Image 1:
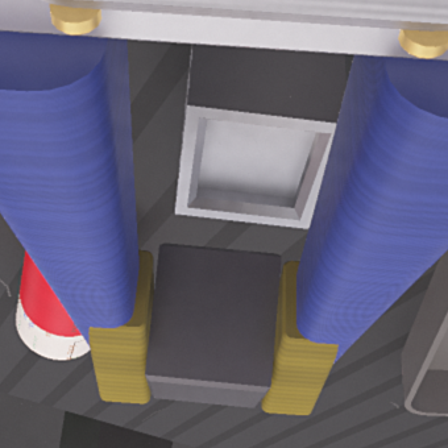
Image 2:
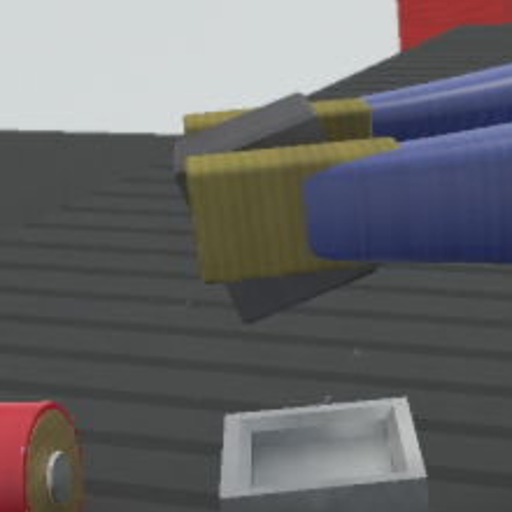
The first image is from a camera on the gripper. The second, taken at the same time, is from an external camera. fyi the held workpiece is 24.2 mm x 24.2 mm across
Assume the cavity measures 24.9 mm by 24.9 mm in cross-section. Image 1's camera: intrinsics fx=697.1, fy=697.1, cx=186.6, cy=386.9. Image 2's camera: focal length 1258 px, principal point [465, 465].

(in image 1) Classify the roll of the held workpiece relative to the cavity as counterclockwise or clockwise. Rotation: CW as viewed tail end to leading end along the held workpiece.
counterclockwise
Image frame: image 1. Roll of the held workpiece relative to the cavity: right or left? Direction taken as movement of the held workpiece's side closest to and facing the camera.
left
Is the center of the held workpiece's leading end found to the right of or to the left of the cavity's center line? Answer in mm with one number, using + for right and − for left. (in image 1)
-7
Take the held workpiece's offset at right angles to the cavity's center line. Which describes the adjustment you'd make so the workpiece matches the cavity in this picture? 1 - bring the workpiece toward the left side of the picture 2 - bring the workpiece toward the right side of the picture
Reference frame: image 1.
2
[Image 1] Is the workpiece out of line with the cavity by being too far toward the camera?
Yes
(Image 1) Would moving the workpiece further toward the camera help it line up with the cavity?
No
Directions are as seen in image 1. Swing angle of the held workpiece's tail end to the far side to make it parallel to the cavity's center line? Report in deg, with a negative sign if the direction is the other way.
-17
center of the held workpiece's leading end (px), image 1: [218, 266]
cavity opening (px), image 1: [253, 173]
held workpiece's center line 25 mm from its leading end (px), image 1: [207, 381]
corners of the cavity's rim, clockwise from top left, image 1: [207, 125], [320, 139], [294, 214], [195, 203]
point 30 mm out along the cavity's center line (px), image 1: [250, 279]
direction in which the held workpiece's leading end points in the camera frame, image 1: [0.10, -0.98, 0.16]
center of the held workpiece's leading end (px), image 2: [306, 280]
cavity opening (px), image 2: [319, 443]
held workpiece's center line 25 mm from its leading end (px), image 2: [247, 144]
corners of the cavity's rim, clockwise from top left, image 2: [250, 422], [383, 409], [395, 467], [248, 482]
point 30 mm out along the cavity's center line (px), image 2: [303, 283]
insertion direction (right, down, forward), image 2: [0.04, 0.89, 0.45]
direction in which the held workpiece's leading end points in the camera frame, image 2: [0.33, 0.83, 0.45]
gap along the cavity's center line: 28 mm
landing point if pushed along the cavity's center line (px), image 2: [321, 427]
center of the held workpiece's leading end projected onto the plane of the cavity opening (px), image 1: [223, 167]
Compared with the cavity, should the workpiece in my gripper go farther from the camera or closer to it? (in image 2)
It should go closer to the camera.
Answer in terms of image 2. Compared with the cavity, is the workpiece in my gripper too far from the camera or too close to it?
It's too far from the camera.
